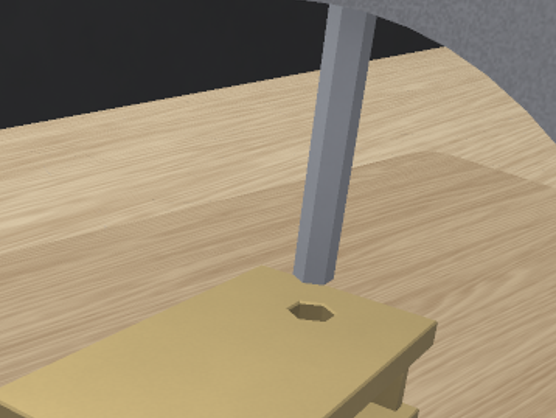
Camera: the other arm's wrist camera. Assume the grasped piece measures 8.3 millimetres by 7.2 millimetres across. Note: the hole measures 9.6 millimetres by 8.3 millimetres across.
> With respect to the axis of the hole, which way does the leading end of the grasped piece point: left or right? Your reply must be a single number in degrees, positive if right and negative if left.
-1

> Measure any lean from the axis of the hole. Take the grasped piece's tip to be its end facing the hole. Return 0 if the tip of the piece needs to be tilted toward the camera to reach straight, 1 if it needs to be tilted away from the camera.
0

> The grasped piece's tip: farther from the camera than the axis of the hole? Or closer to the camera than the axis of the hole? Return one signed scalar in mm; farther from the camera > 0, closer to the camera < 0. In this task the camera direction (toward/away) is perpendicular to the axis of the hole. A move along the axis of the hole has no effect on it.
+0.3
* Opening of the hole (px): [311, 310]
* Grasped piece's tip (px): [313, 276]
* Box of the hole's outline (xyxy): [290, 301, 333, 320]
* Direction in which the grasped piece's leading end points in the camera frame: [-0.10, 0.88, 0.47]
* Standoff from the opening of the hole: 7.4 mm
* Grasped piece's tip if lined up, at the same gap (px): [316, 277]
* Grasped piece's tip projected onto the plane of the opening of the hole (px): [308, 310]
